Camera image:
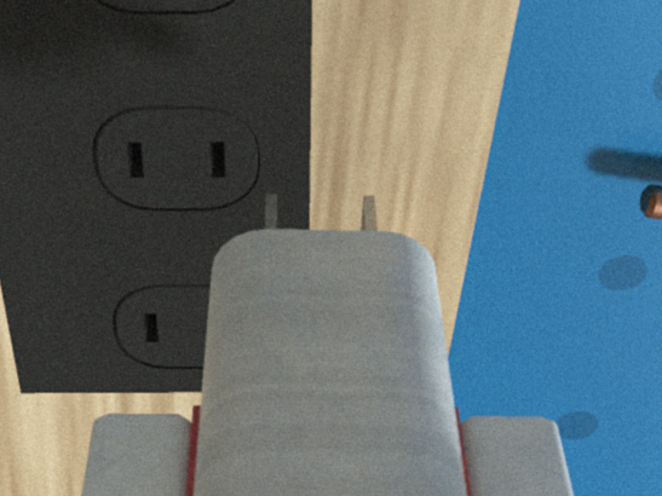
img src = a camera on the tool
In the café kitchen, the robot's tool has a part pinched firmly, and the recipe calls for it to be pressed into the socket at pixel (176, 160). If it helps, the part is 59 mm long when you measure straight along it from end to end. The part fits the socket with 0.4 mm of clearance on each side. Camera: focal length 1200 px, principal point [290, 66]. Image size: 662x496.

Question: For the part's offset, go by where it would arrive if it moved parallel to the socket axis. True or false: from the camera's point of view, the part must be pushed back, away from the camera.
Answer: True

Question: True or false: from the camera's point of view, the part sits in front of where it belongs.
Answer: True

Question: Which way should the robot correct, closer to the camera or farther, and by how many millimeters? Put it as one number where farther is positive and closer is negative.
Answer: +12.1 mm

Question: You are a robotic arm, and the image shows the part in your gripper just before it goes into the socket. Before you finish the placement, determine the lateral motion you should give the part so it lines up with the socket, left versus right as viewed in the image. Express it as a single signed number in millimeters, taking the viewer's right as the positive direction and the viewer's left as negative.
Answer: -20.6 mm

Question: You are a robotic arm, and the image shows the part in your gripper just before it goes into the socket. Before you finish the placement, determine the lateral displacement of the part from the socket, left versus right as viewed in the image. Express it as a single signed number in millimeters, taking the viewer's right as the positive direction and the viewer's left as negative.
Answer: +20.6 mm

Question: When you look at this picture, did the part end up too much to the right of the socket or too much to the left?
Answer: right
